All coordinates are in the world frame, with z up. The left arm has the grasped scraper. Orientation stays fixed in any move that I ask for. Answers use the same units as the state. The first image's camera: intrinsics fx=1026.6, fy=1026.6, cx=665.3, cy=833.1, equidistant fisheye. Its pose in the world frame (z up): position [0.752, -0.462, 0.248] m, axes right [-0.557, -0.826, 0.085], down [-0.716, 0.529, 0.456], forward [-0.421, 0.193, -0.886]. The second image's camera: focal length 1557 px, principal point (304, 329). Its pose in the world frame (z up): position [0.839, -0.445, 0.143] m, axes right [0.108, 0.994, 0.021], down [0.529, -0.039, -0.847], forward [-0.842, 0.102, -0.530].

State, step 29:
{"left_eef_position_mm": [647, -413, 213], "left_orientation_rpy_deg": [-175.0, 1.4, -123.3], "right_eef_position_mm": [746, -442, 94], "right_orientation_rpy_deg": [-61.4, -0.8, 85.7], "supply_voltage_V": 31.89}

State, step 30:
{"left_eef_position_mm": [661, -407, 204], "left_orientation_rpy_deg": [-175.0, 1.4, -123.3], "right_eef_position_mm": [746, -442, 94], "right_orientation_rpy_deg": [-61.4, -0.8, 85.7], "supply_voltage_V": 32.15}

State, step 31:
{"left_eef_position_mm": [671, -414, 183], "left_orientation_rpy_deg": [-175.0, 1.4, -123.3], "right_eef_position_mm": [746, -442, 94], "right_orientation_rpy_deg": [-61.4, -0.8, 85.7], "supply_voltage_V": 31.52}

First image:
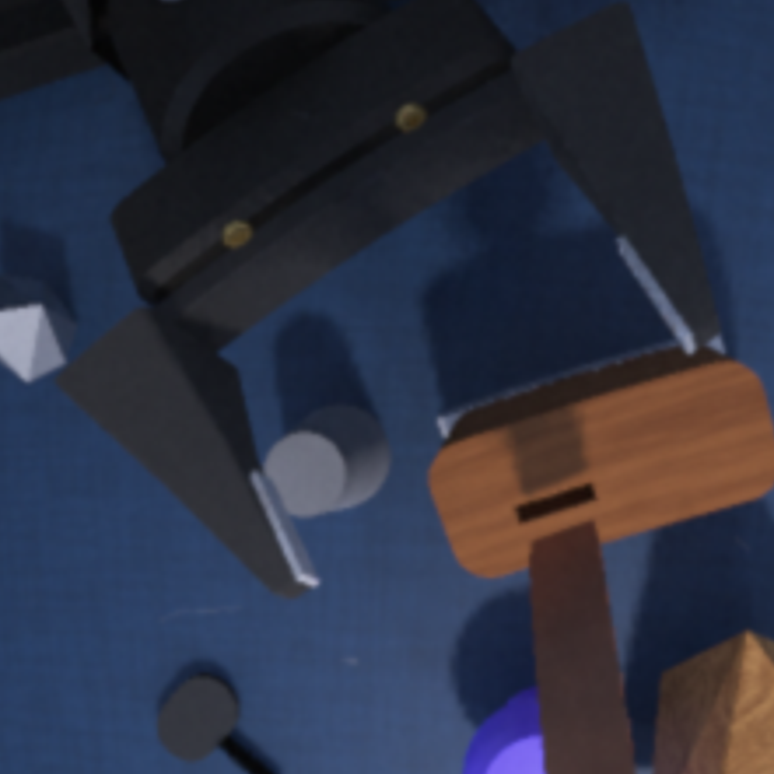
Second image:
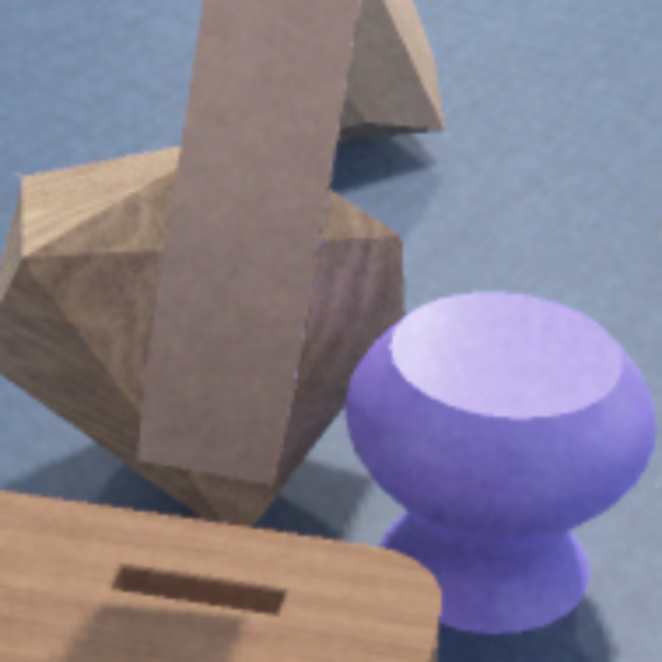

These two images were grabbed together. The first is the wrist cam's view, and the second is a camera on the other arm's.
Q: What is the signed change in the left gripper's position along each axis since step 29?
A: [24, -1, -30]
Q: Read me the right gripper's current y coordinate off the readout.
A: -442
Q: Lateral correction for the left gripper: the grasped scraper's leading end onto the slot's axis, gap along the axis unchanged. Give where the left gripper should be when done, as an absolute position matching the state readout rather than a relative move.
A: [674, -415, 183]
